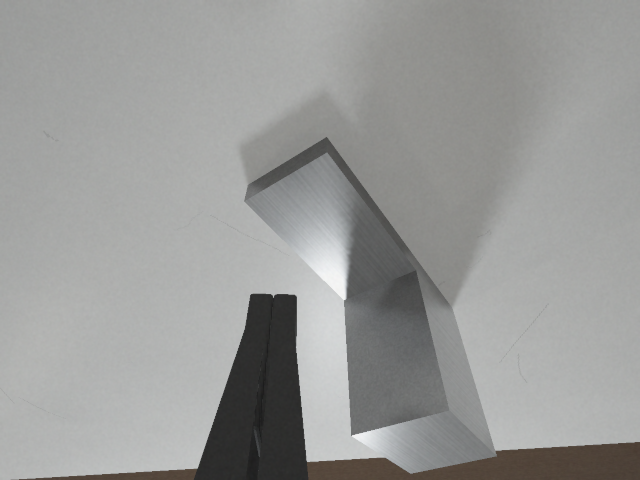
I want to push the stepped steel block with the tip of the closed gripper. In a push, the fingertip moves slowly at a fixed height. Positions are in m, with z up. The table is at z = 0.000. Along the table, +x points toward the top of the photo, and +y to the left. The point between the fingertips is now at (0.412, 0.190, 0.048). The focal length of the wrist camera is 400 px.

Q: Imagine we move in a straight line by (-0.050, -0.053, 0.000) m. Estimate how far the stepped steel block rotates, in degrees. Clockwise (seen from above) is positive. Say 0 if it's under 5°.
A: 0

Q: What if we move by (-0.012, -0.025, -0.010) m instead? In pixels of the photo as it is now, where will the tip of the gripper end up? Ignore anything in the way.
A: (356, 310)

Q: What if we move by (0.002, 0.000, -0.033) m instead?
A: (282, 231)

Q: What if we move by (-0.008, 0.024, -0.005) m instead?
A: (202, 315)

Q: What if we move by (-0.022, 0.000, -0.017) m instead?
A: (282, 310)

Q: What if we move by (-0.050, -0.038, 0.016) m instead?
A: (392, 437)

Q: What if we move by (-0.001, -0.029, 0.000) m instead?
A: (374, 313)
